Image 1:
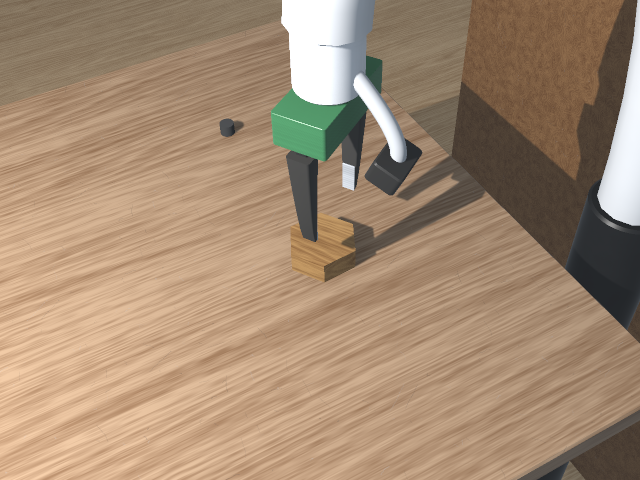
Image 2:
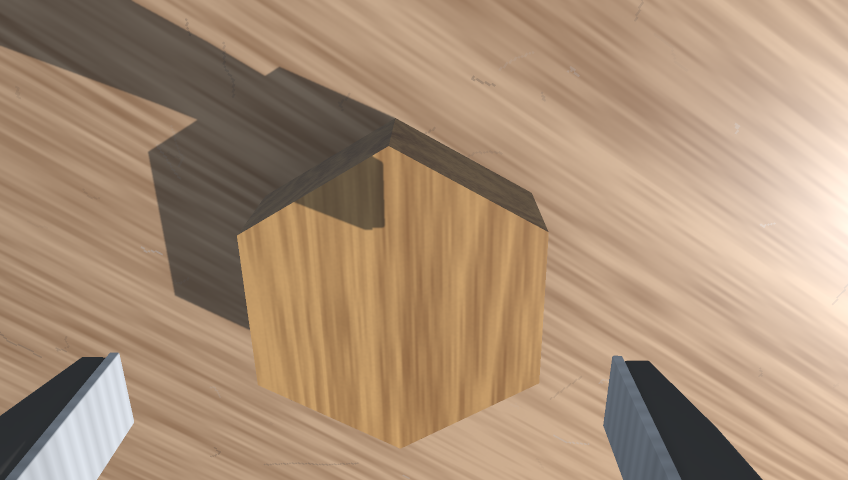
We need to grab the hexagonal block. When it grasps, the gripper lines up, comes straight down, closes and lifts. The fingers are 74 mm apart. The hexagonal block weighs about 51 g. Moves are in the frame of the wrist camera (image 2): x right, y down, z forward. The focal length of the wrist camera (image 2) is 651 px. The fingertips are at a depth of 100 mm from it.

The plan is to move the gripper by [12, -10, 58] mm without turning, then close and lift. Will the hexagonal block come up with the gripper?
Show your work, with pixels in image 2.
Open fingertips: [285, 294] and [589, 296]
Their height above the table: 6 mm
Way in: a finger hits the hexagonal block at [259, 308].
Answer: No
